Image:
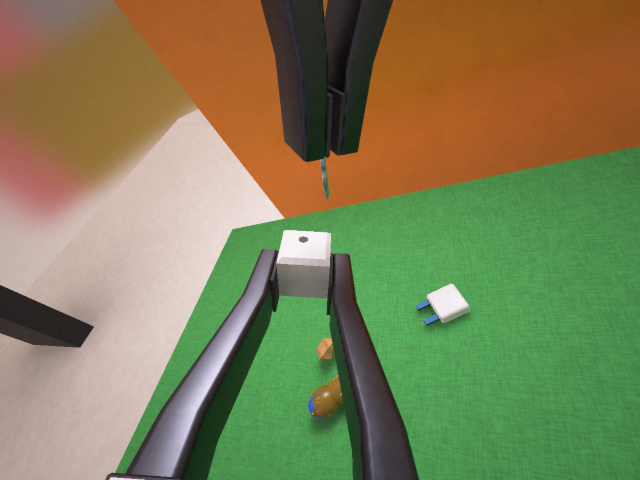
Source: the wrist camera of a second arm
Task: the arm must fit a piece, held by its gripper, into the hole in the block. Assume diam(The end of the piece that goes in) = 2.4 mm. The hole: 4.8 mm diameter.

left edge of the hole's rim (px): [298, 239]
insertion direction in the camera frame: [-0.03, 0.76, 0.65]
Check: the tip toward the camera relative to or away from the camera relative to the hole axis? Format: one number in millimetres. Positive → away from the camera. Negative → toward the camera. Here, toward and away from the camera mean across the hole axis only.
-0.4
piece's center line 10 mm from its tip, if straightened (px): [328, 180]
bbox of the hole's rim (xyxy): [298, 236, 308, 242]
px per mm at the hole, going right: 2.1
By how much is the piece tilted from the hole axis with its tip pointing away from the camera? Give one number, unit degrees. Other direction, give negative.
-10
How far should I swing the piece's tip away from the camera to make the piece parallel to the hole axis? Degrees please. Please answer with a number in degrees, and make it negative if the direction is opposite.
10
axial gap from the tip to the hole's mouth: 22.5 mm
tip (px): [327, 201]
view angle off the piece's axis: 67°
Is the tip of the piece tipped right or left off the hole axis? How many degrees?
right, 9°
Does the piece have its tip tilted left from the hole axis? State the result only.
no
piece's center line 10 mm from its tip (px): [324, 178]
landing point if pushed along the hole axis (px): [325, 240]
